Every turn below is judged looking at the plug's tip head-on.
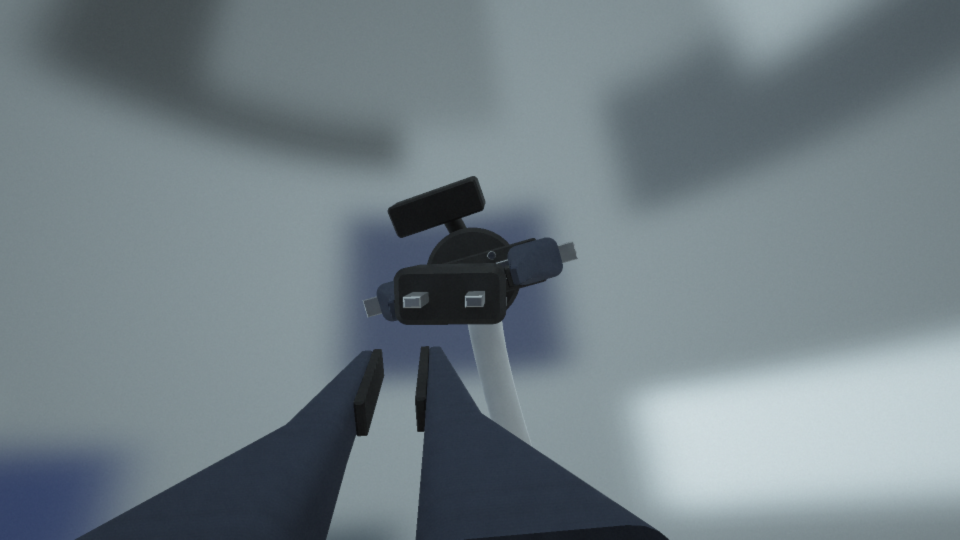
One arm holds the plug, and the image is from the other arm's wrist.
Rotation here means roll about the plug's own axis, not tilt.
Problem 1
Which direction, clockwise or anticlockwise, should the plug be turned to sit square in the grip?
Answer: Anticlockwise

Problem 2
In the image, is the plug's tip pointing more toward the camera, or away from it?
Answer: Toward
